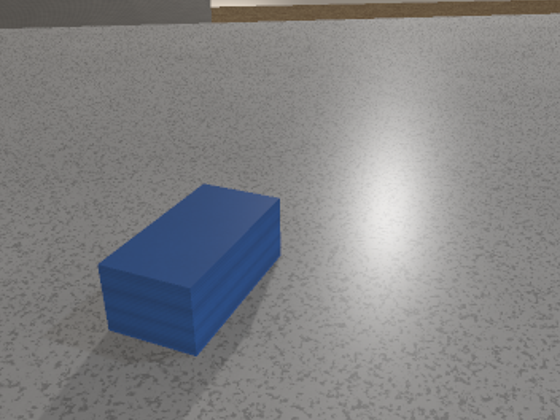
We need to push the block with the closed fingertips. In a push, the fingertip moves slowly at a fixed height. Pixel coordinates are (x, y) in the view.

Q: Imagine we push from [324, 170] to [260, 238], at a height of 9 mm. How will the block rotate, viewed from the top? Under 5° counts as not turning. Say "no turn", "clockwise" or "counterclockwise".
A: clockwise
